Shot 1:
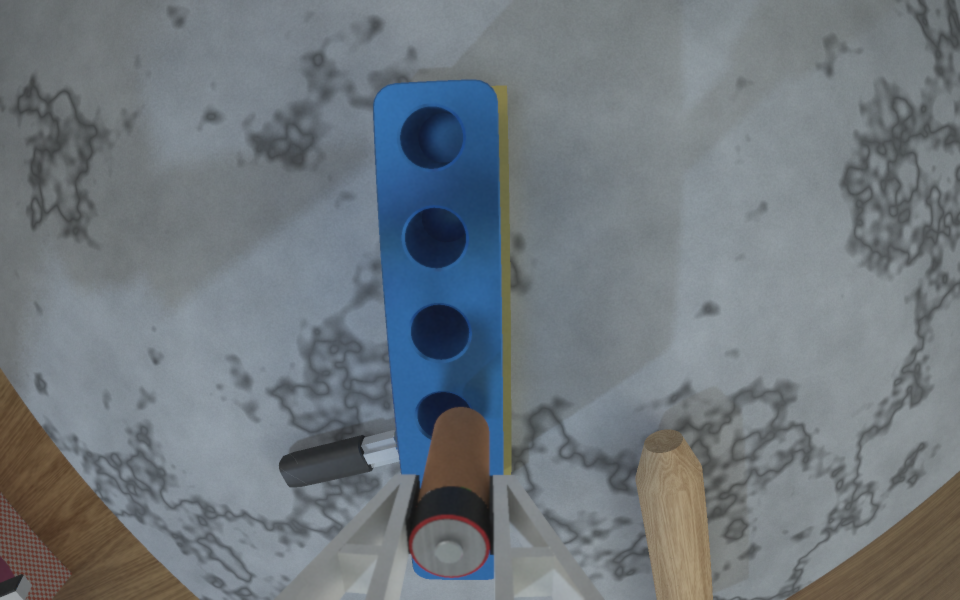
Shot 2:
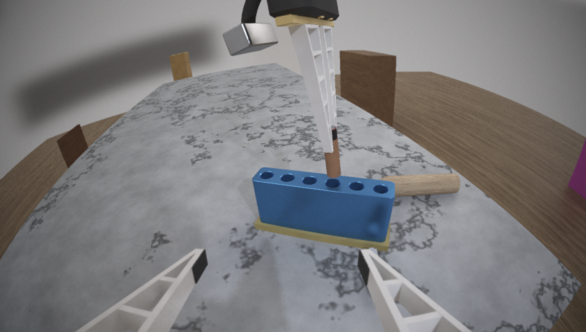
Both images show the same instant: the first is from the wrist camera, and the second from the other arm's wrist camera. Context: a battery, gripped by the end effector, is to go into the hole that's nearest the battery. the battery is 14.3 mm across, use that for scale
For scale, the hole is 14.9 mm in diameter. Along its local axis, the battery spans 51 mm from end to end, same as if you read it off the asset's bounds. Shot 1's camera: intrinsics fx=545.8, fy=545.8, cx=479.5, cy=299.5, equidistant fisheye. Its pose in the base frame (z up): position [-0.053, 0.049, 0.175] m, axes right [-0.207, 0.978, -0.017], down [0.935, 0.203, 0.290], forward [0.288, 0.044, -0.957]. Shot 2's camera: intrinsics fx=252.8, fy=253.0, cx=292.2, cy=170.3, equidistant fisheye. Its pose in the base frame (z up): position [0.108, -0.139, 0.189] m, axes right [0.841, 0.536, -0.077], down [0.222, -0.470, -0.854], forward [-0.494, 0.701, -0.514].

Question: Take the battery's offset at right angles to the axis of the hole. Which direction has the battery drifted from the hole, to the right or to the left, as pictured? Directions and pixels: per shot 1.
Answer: It has drifted to the right.

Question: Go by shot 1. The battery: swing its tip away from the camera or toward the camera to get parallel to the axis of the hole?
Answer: toward

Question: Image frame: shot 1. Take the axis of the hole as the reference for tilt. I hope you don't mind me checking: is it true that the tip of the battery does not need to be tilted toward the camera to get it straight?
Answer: No

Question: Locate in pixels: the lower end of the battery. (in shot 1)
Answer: (461, 431)

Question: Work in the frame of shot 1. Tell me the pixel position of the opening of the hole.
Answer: (444, 417)

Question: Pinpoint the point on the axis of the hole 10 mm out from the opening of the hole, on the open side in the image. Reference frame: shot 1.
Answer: (441, 436)

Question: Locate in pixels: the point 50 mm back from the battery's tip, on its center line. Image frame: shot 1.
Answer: (449, 549)

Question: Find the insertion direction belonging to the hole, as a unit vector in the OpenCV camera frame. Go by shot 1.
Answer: [0.02, -0.29, 0.96]

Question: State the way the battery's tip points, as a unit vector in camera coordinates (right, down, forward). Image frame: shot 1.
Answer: [0.01, -0.19, 0.98]

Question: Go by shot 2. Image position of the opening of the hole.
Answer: (332, 183)

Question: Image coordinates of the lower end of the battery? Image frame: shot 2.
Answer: (334, 174)

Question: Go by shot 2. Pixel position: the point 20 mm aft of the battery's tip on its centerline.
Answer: (332, 156)

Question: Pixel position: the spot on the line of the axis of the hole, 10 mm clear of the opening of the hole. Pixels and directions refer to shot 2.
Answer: (332, 174)

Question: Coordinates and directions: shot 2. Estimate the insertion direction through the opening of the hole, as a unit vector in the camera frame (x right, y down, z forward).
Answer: [0.08, 0.85, 0.51]

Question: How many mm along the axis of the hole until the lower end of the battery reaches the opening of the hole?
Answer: 7.0 mm

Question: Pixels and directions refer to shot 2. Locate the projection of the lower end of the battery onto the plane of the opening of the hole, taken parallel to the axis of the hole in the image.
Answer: (333, 180)

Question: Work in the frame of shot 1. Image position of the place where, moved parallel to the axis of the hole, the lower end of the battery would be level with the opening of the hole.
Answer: (462, 418)
